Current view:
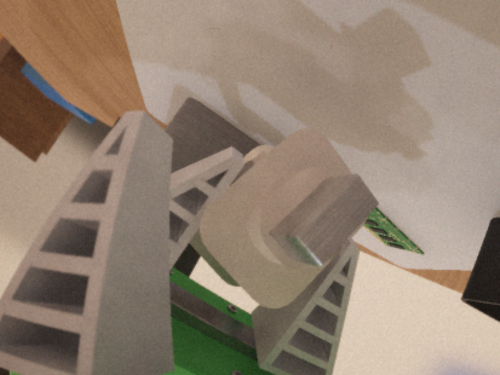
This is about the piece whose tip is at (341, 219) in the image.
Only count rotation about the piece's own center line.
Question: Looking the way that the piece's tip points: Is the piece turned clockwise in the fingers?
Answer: No
